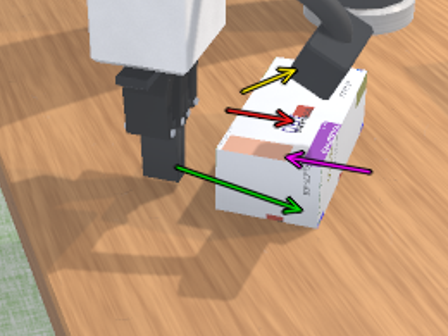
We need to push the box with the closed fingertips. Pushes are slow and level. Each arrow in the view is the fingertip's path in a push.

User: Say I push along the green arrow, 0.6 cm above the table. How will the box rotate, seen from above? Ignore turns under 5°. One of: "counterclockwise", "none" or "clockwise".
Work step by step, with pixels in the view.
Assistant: The push goes from (177, 167) to (299, 209).
In the view, it goes mostly right.
The center of mass is at (295, 136). Projected to the push's height, it's at (294, 156).
The push's line passes below the center of mass.
Pushing right, below the center of mass, turns it counterclockwise.
Answer: counterclockwise
